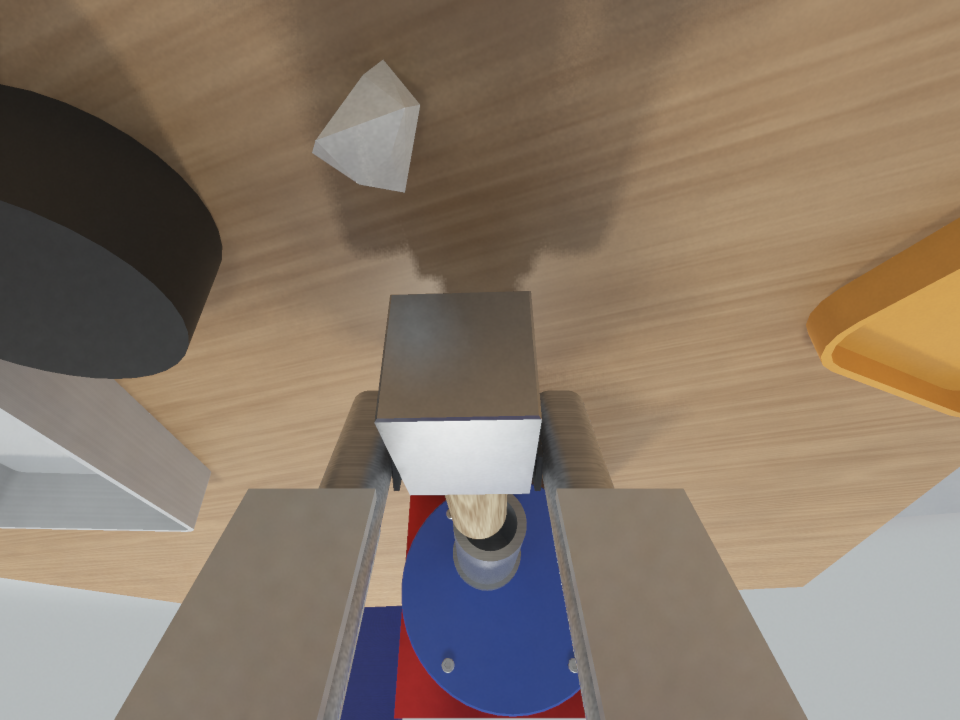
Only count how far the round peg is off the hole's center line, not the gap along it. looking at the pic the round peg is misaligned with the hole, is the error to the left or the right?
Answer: to the left

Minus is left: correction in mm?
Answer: 4.2 mm

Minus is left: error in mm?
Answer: -4.2 mm

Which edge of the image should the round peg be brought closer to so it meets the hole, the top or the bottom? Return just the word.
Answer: bottom

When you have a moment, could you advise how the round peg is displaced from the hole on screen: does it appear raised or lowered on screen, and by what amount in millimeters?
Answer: Raised, 2.5 mm

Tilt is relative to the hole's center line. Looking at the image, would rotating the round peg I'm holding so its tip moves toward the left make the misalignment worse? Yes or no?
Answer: No
